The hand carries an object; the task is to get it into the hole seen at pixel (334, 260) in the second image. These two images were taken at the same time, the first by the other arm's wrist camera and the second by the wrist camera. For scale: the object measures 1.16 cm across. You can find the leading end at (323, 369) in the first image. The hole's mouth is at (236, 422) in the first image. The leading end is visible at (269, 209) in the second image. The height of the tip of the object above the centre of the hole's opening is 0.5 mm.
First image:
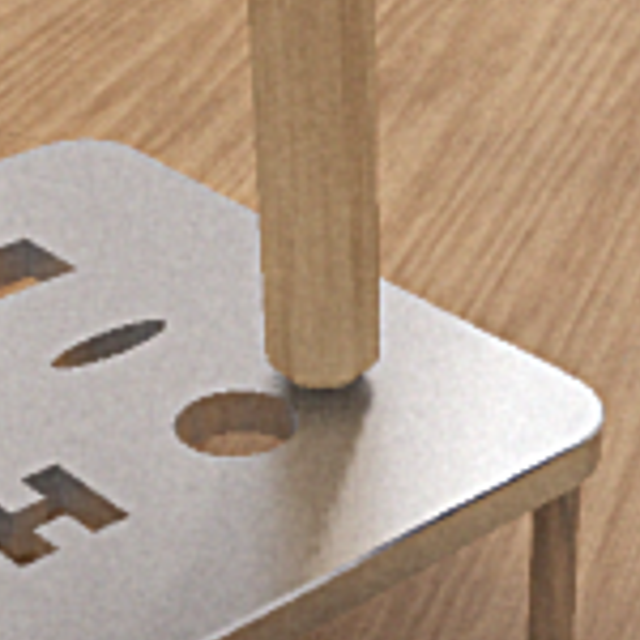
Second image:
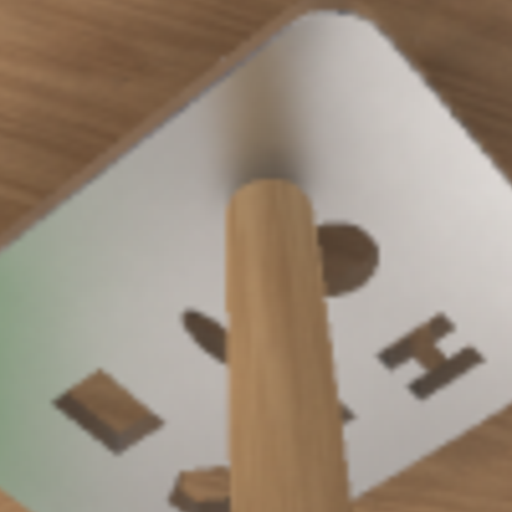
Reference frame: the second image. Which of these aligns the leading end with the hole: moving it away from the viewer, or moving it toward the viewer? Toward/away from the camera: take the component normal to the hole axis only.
Away
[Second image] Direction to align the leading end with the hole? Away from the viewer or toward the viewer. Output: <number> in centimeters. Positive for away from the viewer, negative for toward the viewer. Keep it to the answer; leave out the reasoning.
0.97
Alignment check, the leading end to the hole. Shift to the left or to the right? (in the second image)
Right
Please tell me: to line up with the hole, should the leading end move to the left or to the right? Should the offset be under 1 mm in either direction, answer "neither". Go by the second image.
Right
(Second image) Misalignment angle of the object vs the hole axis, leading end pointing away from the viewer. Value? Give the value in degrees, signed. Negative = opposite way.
0.2
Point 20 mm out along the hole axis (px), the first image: (224, 238)
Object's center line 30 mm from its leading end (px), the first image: (314, 90)
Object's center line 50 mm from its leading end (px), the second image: (289, 480)
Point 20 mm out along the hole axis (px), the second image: (348, 352)
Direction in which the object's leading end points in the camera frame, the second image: [0.00, -0.49, 0.87]
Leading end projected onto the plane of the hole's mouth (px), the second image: (268, 207)
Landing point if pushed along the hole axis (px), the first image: (323, 373)
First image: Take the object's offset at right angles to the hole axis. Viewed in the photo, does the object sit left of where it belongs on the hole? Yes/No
No
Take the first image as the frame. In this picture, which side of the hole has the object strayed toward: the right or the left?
It has strayed toward the right.
